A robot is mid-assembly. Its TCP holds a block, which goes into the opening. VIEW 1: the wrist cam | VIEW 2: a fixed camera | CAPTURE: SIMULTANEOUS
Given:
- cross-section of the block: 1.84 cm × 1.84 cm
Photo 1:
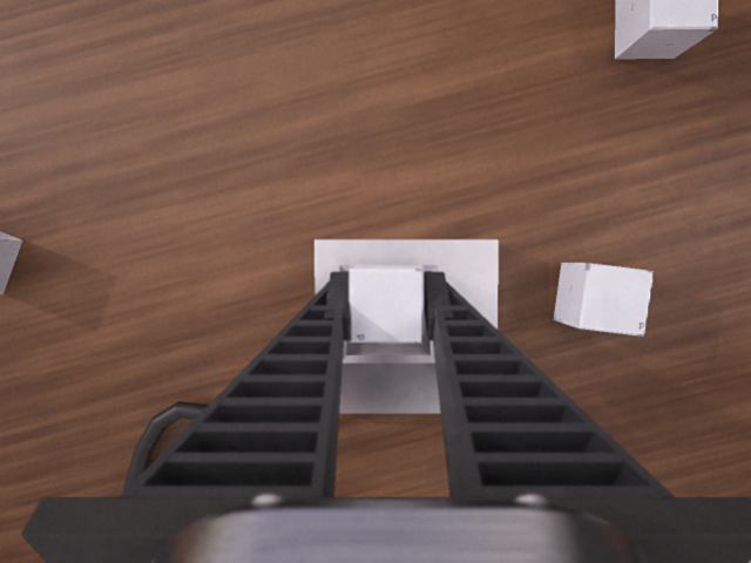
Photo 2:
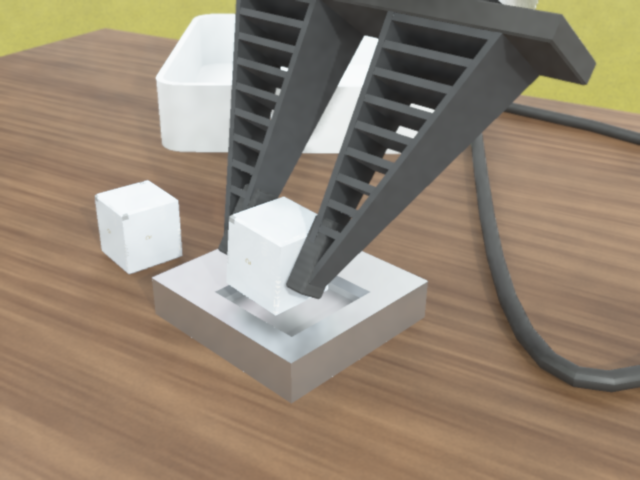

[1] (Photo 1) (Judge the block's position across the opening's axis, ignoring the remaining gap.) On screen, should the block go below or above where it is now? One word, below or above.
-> below

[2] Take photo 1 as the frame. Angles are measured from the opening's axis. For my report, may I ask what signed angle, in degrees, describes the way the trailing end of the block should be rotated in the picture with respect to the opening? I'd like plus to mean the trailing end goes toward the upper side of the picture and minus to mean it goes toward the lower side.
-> +2.5°

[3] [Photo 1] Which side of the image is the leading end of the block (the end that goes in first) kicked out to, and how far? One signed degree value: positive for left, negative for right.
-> -4.4°

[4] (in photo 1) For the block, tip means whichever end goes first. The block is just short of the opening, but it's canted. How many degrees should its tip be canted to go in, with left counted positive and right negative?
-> +4.4°
